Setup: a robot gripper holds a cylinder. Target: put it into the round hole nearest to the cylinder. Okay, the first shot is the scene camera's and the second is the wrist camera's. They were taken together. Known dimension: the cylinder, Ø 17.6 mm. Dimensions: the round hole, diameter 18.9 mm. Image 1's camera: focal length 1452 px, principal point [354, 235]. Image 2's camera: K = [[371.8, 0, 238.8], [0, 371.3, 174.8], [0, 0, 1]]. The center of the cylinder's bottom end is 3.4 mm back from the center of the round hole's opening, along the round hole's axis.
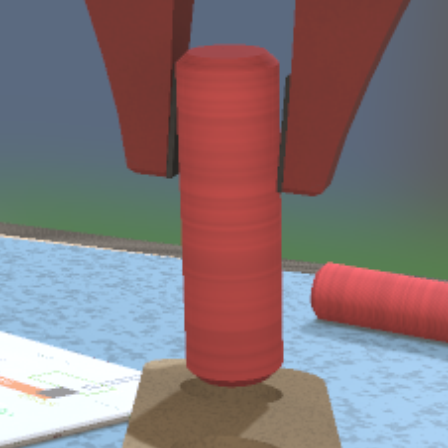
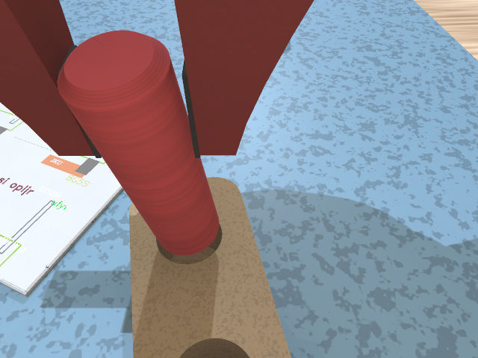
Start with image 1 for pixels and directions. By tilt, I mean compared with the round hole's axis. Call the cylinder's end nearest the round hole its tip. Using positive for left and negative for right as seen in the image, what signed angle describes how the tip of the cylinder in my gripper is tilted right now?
-7°
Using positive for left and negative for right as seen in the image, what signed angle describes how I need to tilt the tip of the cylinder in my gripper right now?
7°
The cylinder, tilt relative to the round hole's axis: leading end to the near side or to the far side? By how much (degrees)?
Far side, 9°
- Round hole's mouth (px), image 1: [231, 390]
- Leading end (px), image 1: [234, 372]
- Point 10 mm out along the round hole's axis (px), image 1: [237, 336]
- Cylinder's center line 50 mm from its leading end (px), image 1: [228, 102]
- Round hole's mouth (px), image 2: [189, 235]
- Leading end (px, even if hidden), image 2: [189, 228]
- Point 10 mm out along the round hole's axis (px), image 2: [185, 213]
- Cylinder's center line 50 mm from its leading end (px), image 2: [128, 100]
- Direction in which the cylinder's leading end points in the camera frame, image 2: [0.09, 0.55, 0.83]
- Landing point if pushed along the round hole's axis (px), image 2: [190, 235]
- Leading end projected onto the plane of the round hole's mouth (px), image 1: [233, 390]
